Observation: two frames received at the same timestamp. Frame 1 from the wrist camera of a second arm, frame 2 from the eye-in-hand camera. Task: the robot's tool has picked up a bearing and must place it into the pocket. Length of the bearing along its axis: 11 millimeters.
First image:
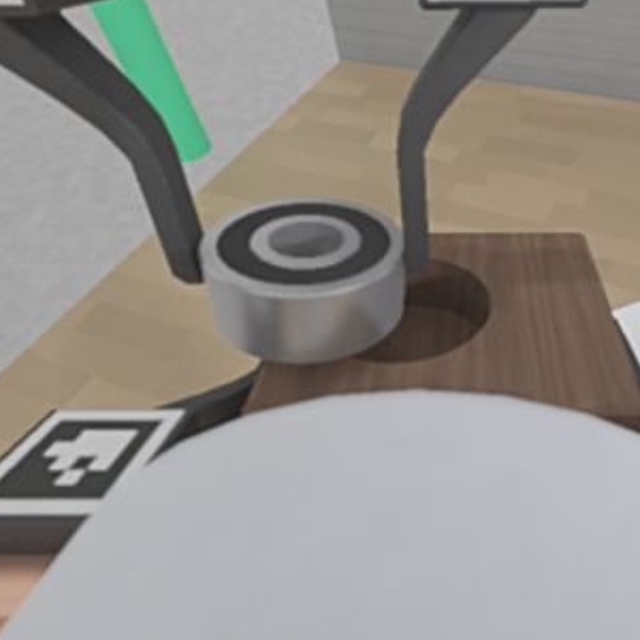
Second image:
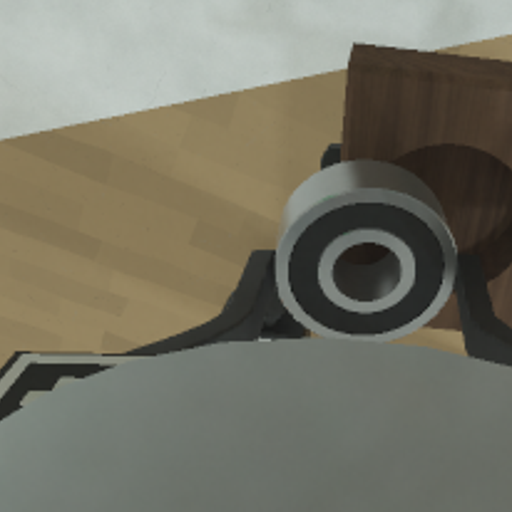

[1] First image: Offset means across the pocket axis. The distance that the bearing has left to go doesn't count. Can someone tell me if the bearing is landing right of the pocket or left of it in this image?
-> It's landing left of it.
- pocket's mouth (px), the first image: (402,302)
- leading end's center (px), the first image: (312,301)
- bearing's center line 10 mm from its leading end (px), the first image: (307,245)
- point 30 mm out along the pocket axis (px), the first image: (385,113)
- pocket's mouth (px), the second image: (444,224)
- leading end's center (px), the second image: (363,238)
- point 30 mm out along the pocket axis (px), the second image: (461,332)
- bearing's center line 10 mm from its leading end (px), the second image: (366,269)
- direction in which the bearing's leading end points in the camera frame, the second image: [-0.10, -0.49, 0.87]
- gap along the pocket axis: 2.4 mm
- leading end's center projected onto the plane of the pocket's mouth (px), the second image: (363,231)
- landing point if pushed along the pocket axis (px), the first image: (314,314)

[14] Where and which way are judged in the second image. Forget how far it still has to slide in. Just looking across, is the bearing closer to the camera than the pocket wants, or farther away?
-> farther away

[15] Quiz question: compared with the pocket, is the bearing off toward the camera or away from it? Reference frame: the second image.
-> Away from it

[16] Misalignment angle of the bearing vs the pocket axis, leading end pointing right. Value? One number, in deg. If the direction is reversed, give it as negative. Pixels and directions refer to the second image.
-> -6
